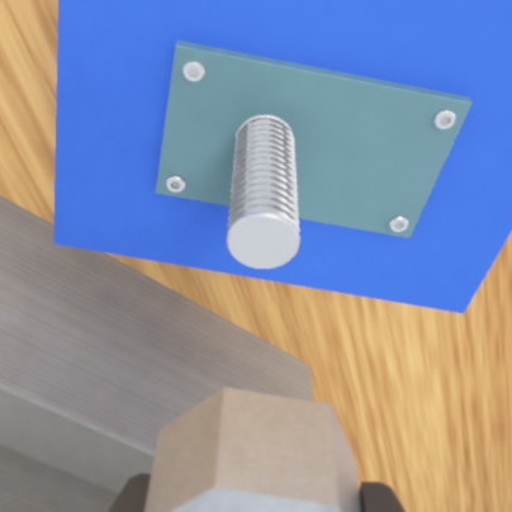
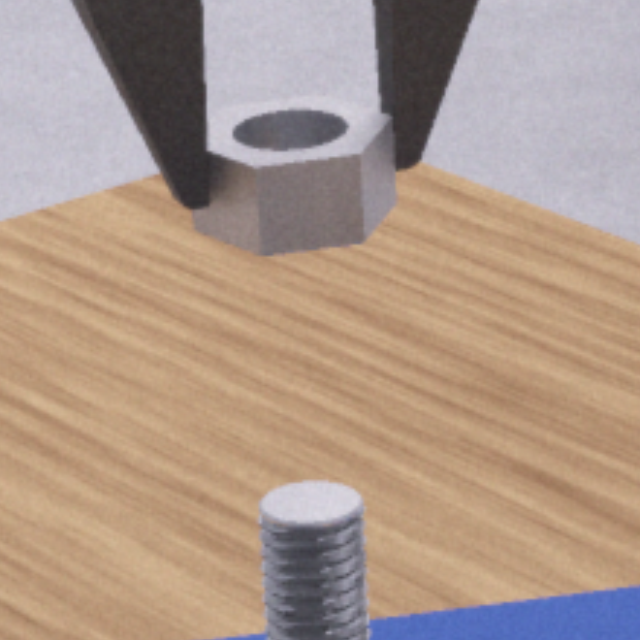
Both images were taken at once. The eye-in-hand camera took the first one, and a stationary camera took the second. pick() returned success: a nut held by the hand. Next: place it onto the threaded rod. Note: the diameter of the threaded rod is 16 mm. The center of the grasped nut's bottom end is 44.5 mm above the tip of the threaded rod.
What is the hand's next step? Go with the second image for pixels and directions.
It's lined up and straight, so slide it straight on.
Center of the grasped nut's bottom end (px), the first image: (258, 444)
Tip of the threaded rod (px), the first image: (262, 243)
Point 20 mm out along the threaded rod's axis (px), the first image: (261, 316)
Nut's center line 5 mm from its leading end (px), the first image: (257, 478)
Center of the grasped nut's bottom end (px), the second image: (295, 218)
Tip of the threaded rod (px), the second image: (310, 501)
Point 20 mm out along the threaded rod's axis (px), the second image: (303, 376)
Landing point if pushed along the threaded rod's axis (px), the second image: (310, 501)
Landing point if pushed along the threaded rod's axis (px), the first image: (262, 243)
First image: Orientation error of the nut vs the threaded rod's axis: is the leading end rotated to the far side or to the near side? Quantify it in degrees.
1° to the near side
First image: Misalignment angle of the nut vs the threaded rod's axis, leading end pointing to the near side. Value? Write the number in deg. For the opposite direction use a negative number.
1
